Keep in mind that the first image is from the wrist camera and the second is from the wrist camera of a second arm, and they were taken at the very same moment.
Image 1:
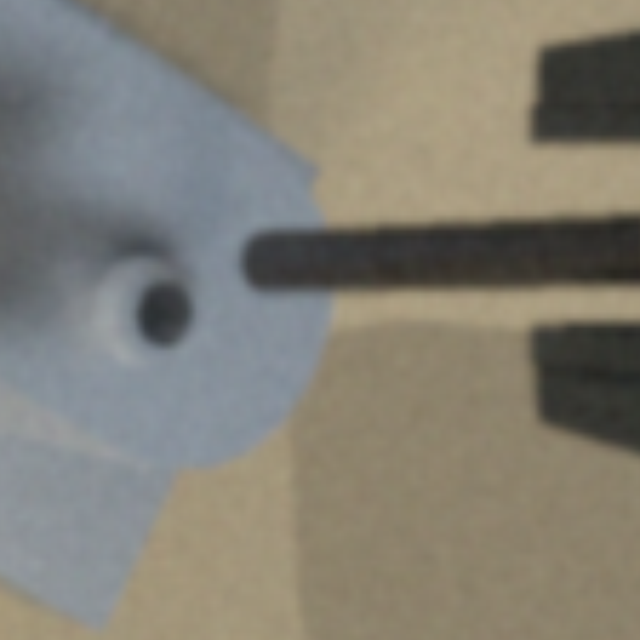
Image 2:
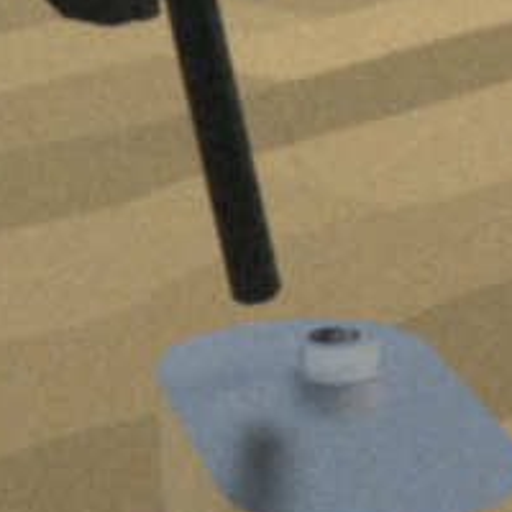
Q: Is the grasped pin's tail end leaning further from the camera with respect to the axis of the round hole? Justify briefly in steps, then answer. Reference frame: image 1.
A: Tip at (257, 262)
30 mm back along its center line: (631, 250)
If it were straight, that would be at (571, 291)
The difference has a component of 60.8 px further from the camera
At about 13.93 px/mm, that's 60.8 / 13.93 = 4.4 mm
Its tail end leans asin(4.4 / 30) = 8° that way, so its tip points nearer to the camera
Final answer: Yes
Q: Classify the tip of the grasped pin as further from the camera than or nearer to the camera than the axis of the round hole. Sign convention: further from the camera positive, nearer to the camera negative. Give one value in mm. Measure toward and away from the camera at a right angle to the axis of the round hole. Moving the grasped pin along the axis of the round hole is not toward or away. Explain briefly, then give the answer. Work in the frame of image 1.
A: Image 1: tip at (257, 262), round hole at (164, 313)
Image 2: tip at (258, 299), round hole at (333, 335)
Let g be the gap along the axis, d the offset away from image 1's camera, and s the offset downward in image 1
s ≈ -4.1 mm
In image 1 it looks 5.7 mm out along the axis: 0.54 g + 0.84 d + 0.02 s = 5.7
In image 2 it looks 3.3 mm out along the axis: 0.95 g + 0.26 d + 0.19 s = 3.3
Solving: g = 2.9 mm, d = 5.0 mm
Final answer: 5.0
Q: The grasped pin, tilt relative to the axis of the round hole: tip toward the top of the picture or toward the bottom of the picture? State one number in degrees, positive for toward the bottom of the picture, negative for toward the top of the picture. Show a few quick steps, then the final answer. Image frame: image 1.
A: Tip at (257, 262)
30 mm back along its center line: (631, 250)
If it were straight, that would be at (571, 291)
The difference has a component of 49.2 px toward the top of the picture
At about 17.94 px/mm, that's 49.2 / 17.94 = 2.7 mm
Its tail end leans asin(2.7 / 30) = 5° that way, so its tip points toward the bottom of the picture
Final answer: 5
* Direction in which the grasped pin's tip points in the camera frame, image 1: [-0.56, 0.07, 0.83]
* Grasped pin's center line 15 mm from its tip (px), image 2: (219, 128)
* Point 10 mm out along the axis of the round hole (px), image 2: (327, 221)
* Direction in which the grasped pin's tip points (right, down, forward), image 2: [0.23, 0.95, 0.21]
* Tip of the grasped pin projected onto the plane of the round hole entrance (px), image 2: (260, 332)
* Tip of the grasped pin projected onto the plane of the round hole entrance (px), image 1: (232, 260)
